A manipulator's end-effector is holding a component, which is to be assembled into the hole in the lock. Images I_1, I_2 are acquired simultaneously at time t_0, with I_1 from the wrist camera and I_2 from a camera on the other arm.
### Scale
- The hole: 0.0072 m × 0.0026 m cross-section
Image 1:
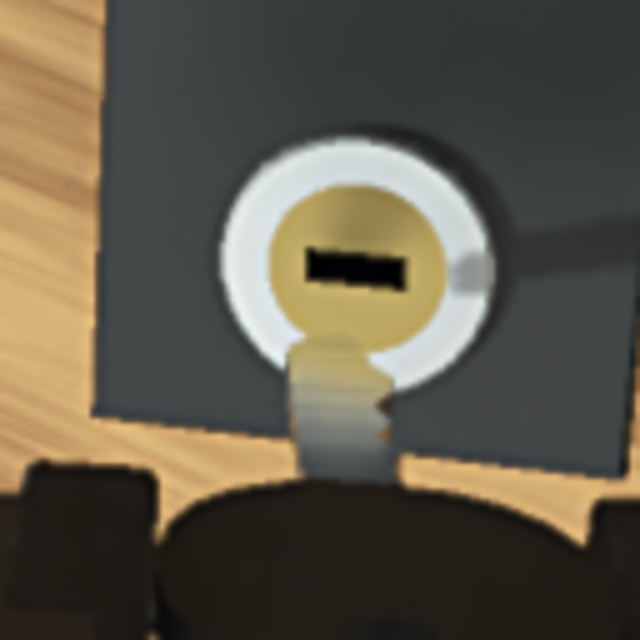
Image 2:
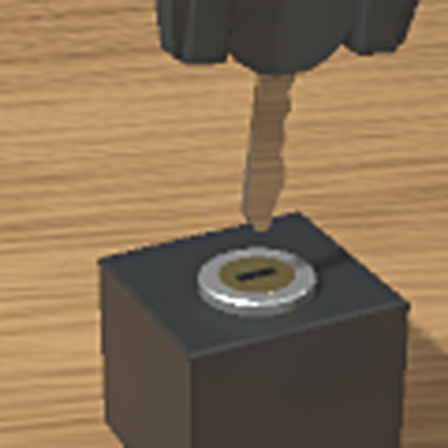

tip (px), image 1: (334, 347)
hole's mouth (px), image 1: (356, 269)
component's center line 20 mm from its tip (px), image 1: (356, 466)
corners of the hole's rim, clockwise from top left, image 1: (306, 246), (408, 257), (406, 292), (304, 281)
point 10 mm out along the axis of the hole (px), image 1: (345, 321)
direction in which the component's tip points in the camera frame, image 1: [0.08, -0.16, 0.98]
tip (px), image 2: (260, 228)
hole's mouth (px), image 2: (256, 274)
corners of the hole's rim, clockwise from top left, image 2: (233, 276), (272, 266), (280, 273), (240, 282)
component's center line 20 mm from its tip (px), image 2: (274, 108)
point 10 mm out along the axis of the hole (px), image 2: (257, 220)
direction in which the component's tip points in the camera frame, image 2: [-0.04, 0.89, 0.45]
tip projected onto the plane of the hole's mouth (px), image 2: (259, 280)
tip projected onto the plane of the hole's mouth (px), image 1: (345, 296)

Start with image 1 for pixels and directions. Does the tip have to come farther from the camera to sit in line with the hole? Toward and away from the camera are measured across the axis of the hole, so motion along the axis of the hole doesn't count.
no

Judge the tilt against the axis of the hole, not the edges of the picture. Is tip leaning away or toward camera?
away

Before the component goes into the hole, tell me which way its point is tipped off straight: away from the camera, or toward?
Away

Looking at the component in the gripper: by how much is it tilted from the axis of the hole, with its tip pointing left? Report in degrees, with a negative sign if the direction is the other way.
+8

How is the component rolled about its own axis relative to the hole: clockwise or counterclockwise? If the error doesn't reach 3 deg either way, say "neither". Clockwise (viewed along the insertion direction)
neither
